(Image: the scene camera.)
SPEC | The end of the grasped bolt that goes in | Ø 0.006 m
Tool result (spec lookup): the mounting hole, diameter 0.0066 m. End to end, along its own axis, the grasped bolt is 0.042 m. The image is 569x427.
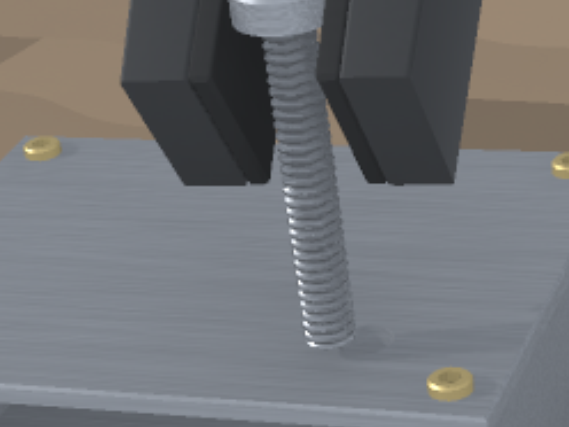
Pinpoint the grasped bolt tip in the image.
[330, 337]
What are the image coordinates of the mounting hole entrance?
[364, 339]
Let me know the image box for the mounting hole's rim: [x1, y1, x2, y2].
[335, 325, 394, 354]
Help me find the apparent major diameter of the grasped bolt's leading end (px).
52 px
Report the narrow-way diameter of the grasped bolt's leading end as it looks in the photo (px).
25 px
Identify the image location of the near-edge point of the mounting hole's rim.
[366, 354]
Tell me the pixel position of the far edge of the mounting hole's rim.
[362, 325]
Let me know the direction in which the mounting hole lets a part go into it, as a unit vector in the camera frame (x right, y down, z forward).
[0.13, 0.86, 0.50]
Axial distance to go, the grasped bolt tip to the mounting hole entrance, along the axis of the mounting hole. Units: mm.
1.8 mm
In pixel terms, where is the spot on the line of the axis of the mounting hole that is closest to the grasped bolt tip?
[362, 325]
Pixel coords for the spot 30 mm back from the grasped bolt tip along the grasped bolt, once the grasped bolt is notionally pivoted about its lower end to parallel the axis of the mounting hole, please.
[296, 86]
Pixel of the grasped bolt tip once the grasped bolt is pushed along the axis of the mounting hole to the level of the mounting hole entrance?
[332, 352]
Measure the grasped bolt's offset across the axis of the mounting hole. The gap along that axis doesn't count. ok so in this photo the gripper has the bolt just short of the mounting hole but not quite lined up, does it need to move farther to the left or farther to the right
farther to the right
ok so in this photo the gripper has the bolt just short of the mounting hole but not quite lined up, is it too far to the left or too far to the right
too far to the left
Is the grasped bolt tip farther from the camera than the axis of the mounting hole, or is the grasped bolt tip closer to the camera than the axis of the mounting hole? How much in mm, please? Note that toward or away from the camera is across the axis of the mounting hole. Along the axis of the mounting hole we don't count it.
closer, 1.8 mm
